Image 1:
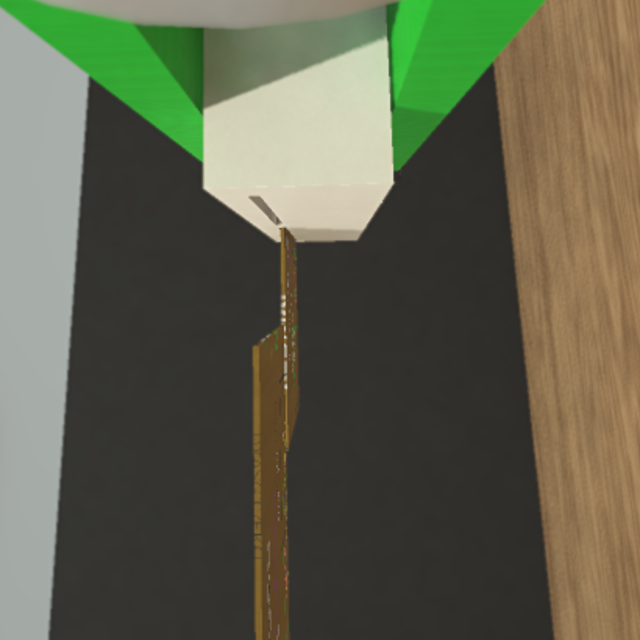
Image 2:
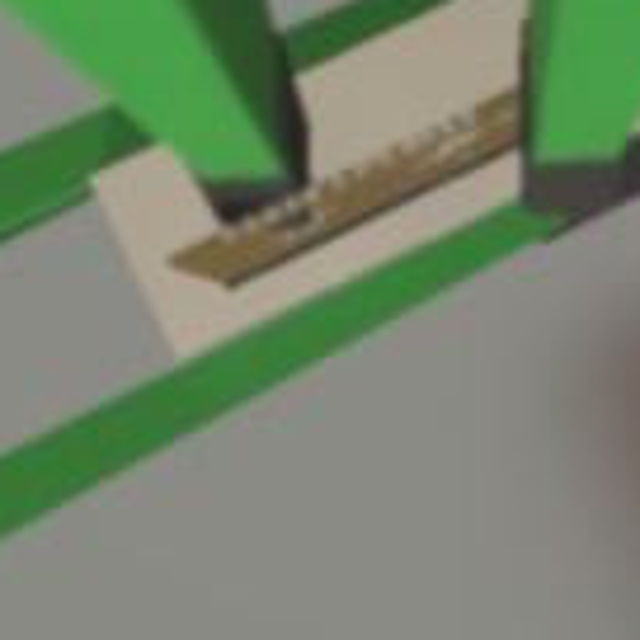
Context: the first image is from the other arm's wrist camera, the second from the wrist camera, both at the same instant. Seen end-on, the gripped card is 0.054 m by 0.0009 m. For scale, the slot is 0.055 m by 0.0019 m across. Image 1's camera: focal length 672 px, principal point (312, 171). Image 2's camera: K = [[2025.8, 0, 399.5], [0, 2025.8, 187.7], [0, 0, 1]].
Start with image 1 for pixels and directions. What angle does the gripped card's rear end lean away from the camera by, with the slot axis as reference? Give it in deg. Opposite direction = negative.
0

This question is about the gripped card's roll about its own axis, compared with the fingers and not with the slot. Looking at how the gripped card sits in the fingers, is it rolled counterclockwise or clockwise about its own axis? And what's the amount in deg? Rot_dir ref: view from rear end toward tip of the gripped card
23° counterclockwise

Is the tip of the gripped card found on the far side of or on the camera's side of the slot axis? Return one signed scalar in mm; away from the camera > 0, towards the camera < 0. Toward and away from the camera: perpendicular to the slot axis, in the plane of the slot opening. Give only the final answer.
0
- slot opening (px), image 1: (269, 213)
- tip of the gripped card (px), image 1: (271, 332)
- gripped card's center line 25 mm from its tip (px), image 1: (273, 474)
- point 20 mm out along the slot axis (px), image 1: (271, 319)
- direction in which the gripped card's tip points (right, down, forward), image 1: [-0.02, -0.99, 0.17]
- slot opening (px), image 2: (415, 192)
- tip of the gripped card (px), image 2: (424, 180)
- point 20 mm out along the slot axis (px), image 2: (424, 182)
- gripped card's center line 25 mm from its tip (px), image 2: (436, 165)
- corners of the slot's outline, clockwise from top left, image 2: (225, 278), (595, 95), (602, 108), (232, 291)
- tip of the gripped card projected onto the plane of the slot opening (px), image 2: (414, 192)
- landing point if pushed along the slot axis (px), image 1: (270, 213)
